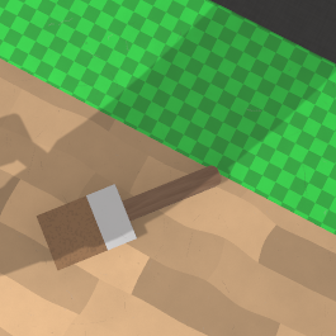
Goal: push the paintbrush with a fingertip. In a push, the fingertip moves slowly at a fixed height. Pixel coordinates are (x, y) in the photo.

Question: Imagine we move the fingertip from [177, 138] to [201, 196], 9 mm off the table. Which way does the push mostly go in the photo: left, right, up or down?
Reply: down

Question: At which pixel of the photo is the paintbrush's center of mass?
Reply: [117, 214]

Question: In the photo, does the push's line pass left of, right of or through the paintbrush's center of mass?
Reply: Right of it

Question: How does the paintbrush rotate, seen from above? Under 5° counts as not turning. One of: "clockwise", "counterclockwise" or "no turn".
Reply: clockwise
